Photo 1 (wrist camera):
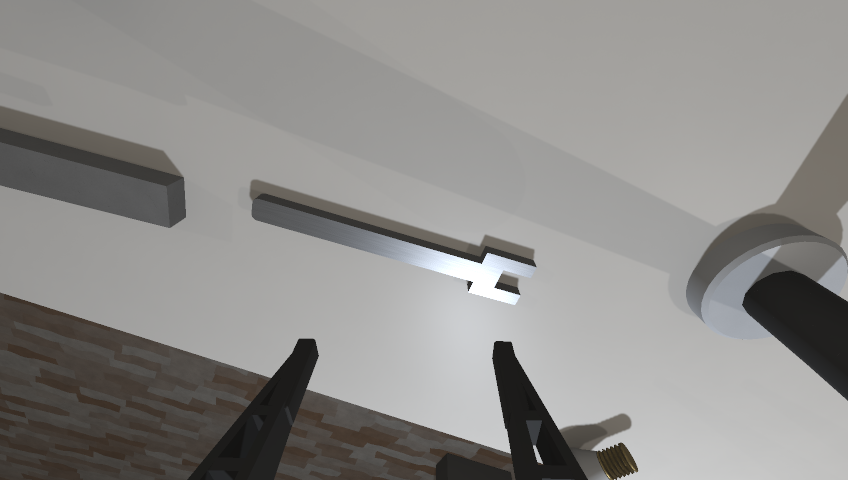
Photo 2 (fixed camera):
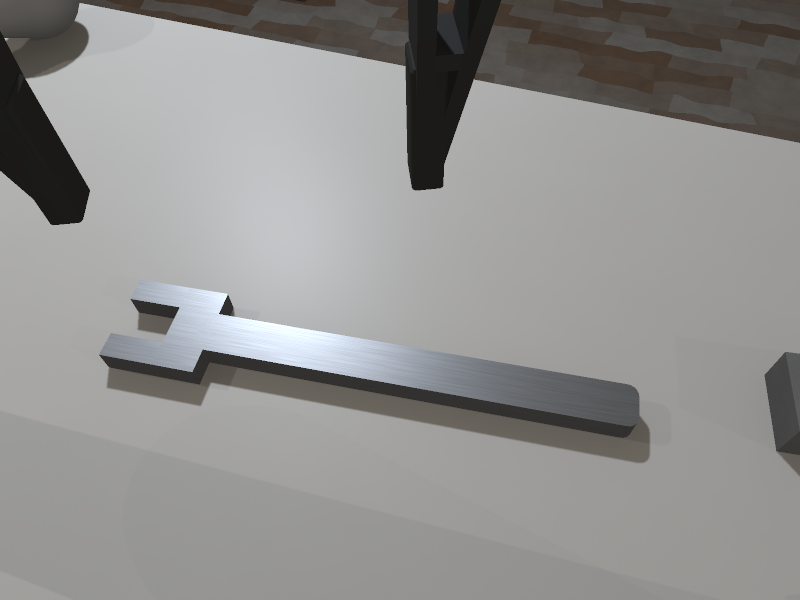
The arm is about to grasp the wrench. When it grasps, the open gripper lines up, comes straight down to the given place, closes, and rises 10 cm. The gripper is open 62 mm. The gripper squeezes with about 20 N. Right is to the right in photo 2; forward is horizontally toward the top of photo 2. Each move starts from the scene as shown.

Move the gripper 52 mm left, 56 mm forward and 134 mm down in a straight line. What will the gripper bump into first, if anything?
The wrench

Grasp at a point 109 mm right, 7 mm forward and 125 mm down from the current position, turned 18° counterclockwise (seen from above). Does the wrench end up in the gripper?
No

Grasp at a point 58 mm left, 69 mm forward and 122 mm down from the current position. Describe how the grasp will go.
It slips out as the fingers close.

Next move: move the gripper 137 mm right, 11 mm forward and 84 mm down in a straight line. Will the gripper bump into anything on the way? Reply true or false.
false

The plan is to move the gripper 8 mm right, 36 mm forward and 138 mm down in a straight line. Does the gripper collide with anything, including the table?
Yes

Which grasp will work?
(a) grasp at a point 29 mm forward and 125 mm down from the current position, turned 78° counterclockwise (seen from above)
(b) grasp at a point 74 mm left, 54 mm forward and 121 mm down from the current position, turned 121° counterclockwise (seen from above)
(a)

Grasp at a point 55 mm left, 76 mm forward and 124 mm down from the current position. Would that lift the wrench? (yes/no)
no

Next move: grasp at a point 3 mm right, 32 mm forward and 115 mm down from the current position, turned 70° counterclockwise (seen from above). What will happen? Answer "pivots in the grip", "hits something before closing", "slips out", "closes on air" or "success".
closes on air

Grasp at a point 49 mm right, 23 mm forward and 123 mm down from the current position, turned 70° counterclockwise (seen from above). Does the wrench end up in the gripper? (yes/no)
yes

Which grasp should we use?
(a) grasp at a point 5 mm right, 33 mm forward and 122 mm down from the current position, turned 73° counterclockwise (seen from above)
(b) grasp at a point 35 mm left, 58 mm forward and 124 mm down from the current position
(a)

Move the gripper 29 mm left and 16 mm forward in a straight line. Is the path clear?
Yes

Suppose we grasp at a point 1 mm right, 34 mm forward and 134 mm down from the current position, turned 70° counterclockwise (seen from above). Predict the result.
A finger hits the table on the way in.
